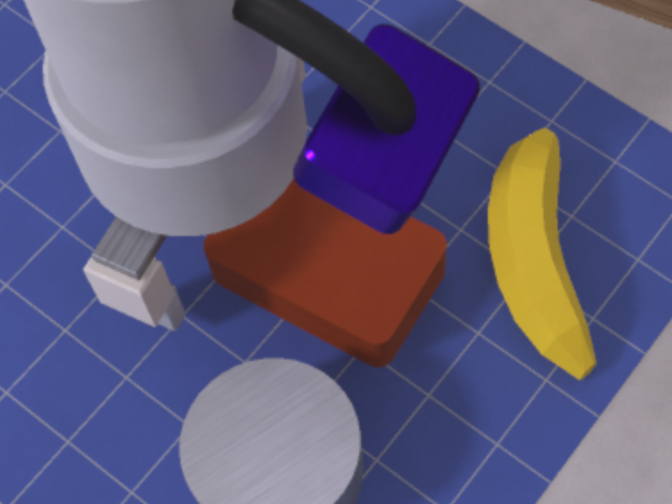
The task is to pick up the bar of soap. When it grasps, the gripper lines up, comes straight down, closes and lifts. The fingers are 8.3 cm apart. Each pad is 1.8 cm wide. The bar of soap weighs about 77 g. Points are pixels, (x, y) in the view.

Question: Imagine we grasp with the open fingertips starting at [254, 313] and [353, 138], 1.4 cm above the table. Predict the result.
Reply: It's held firmly, and lifts cleanly.
